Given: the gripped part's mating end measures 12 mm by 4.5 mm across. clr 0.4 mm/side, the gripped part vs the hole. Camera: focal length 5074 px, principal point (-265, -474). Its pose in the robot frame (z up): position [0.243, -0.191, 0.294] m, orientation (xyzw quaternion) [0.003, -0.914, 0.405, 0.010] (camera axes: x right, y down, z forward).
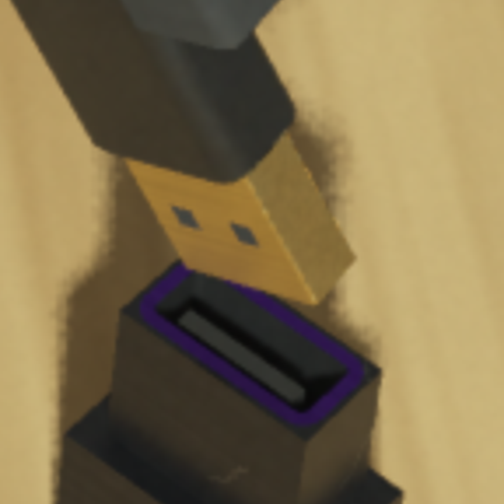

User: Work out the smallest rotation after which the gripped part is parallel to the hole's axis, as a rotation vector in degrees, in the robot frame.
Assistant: [-11, -28, 0]
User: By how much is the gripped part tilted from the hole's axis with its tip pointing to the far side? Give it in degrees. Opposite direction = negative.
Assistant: -6
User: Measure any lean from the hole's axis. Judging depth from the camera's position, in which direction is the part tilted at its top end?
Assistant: Away from the camera's position
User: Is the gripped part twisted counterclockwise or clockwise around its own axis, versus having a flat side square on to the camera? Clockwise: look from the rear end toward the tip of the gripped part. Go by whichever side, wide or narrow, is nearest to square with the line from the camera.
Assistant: Counterclockwise
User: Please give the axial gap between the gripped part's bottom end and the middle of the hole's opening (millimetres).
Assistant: 9.0 mm
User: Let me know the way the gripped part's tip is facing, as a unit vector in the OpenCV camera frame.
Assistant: [0.44, 0.77, 0.46]
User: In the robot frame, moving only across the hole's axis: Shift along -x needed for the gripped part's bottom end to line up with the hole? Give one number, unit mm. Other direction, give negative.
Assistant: -0.4
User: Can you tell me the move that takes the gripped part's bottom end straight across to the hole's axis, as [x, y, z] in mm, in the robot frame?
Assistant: [0.4, -1.1, 0.0]
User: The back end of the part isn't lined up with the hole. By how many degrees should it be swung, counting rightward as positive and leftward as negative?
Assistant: +29°
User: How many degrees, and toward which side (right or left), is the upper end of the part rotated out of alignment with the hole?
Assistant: 29° to the left
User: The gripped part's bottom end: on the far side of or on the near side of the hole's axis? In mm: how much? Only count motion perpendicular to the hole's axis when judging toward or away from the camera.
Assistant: Near side, 1.0 mm
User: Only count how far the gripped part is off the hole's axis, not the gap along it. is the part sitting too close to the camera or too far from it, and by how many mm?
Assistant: too close to the camera, 1.0 mm
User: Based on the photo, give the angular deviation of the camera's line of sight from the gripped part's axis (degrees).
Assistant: 53°
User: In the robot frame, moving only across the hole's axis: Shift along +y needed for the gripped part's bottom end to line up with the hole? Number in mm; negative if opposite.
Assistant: -1.1
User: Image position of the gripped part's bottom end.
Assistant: (271, 264)
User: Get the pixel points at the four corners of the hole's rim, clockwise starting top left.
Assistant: (150, 309), (200, 264), (352, 370), (302, 417)
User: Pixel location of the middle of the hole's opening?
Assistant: (250, 340)
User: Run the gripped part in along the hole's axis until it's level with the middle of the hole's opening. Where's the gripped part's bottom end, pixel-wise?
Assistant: (258, 353)
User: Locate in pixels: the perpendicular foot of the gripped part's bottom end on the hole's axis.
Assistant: (263, 251)
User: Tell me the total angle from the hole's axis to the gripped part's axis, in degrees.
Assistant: 30°
